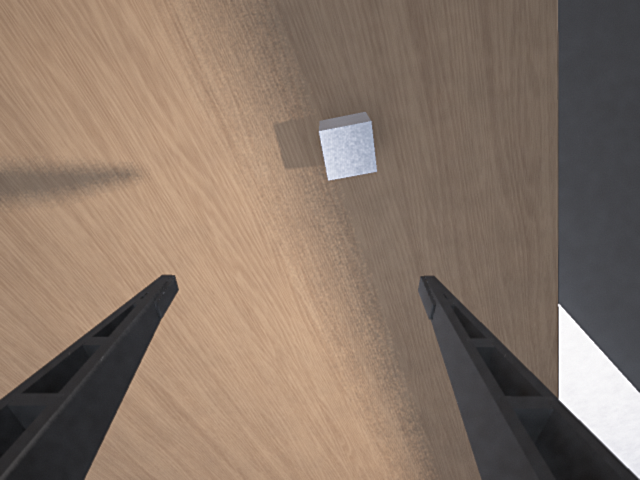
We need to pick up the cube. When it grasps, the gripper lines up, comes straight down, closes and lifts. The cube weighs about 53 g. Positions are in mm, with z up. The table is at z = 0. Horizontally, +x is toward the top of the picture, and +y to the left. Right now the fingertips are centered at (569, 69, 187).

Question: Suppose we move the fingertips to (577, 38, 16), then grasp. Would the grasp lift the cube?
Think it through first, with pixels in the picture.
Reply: Open fingertips: (289, 148) and (406, 148)
Their height above the table: 16 mm
Way in: clear.
The fingers overlap it by 23 mm from their tips.
Width at the pads: 40 mm
Once gripped, the pads press on it about 10° from head-on.
Weight: about 53 g
Center of mass: (347, 145), 4 mm horizontally from the middle of where it's gripped
The pads can hold that.
Answer: Yes.
